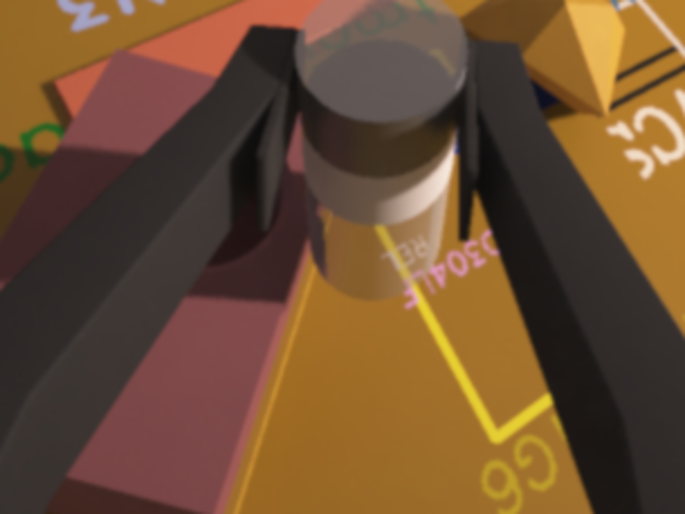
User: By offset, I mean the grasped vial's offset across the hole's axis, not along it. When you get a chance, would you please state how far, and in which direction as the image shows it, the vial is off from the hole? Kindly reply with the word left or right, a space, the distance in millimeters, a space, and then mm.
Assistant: right 33.9 mm
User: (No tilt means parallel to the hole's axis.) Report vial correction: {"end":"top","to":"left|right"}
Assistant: {"end":"top","to":"right"}
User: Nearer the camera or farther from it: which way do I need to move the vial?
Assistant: Farther from it.
